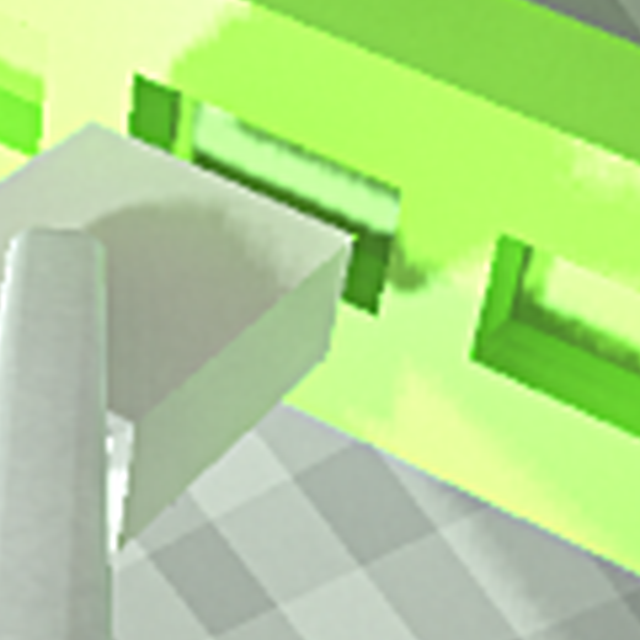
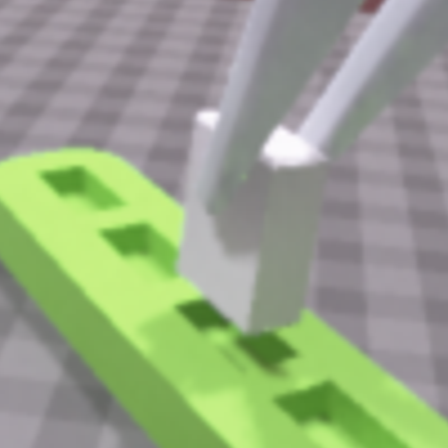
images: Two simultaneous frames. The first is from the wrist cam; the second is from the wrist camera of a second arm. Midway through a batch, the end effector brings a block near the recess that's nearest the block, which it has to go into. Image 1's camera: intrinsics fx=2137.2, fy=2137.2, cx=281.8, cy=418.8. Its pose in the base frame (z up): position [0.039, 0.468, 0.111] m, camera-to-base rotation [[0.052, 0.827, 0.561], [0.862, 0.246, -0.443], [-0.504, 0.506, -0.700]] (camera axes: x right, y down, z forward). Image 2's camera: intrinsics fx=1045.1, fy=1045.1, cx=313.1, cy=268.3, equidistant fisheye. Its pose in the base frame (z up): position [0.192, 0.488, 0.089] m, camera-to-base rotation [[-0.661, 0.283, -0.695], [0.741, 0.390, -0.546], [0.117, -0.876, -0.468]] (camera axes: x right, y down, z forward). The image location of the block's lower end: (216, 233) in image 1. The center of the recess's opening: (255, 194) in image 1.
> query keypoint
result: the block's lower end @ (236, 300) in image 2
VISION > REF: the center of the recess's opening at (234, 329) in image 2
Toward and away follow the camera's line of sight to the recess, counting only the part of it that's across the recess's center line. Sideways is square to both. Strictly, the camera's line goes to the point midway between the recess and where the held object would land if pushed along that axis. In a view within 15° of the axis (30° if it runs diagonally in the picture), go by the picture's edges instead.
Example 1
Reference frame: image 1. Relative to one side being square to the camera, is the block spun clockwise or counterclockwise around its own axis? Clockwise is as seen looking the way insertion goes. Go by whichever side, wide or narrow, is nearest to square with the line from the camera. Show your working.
Across its leading end, its midline runs from (101, 180) to (335, 288)
Square to the camera, that would run from (130, 122) to (301, 342)
So it's rolled about 35° counterclockwise
Answer: counterclockwise

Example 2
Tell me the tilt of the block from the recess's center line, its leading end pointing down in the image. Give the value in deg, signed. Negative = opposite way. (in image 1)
2

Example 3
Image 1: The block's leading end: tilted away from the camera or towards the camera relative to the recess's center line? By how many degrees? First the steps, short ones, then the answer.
If it were straight, the block would be seen about 43° from end-on
It's seen about 41° from end-on
Its rear end leans 43 - 41 = 2° towards the camera, so its leading end points away from the camera
Answer: 2° away
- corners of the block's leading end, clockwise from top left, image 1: (107, 130), (346, 237), (325, 337), (95, 229)
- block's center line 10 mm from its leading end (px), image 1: (125, 304)
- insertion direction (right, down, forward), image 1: [0.50, -0.51, 0.70]
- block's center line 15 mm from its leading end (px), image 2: (251, 200)
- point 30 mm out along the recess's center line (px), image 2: (254, 127)
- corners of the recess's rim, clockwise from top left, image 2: (170, 304), (227, 291), (302, 355), (242, 373)
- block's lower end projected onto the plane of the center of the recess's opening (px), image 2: (233, 330)
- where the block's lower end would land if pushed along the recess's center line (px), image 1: (256, 199)
